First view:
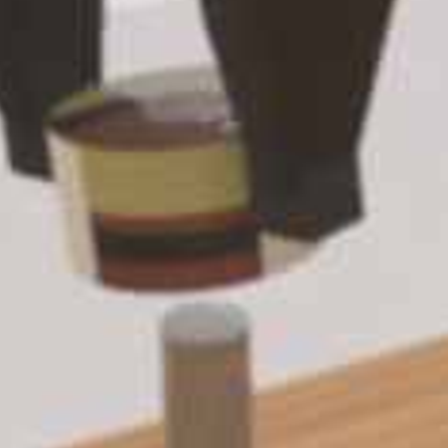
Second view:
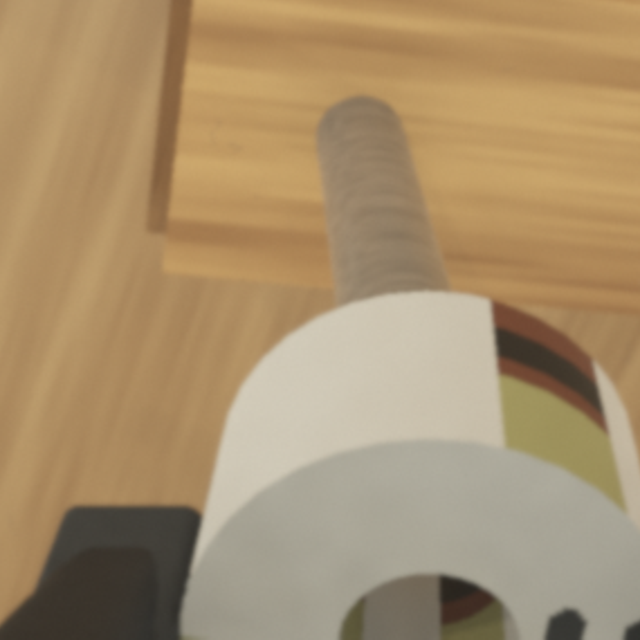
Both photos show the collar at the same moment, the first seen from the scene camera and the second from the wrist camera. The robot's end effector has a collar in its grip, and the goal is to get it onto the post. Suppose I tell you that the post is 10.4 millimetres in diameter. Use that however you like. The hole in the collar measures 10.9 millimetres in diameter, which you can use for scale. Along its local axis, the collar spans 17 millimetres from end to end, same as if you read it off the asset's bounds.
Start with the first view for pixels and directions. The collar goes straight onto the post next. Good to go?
Not yet. Swing the collar's tail end 5 deg to the right and 5 deg nearer to the camera, pivoting on its leading end. Then guide it straight on.
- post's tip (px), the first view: [204, 321]
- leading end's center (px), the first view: [200, 243]
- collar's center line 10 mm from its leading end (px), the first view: [189, 160]
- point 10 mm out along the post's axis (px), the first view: [202, 243]
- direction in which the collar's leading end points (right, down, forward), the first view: [0.07, 0.94, 0.34]
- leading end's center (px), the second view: [427, 470]
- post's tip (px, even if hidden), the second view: [413, 390]
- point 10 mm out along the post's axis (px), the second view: [430, 470]
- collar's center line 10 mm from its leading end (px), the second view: [428, 569]
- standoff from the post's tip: 10.0 mm
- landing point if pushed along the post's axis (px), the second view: [411, 391]
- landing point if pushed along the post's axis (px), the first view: [203, 321]
